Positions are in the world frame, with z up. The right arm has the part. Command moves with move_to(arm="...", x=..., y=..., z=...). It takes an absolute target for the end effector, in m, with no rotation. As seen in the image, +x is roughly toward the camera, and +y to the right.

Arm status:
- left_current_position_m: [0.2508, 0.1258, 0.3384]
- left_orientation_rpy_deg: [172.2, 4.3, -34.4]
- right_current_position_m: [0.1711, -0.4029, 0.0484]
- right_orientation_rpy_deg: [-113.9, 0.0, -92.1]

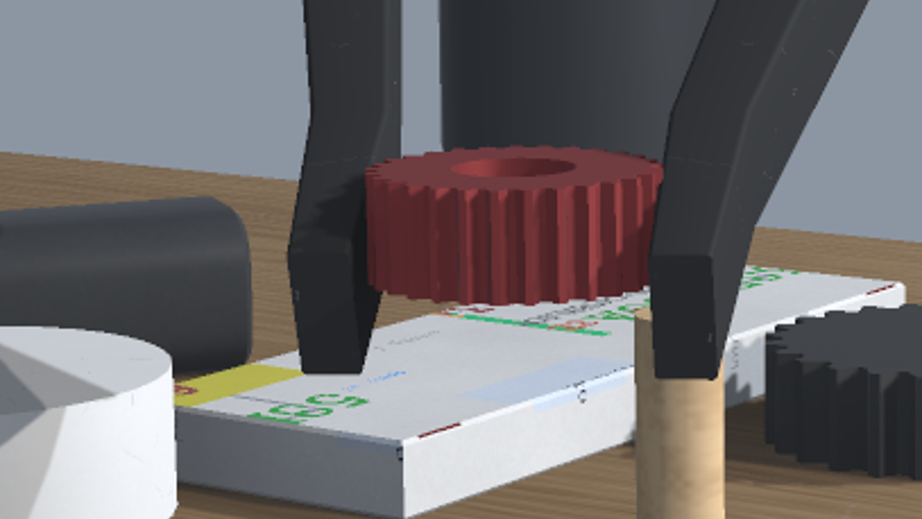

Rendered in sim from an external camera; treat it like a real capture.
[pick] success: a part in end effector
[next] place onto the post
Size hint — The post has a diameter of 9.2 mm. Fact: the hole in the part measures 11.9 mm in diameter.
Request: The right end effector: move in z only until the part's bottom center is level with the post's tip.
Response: move_to(arm="right", x=0.1711, y=-0.4029, z=0.0392)

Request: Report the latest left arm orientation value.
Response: [172.2, 4.3, -34.4]
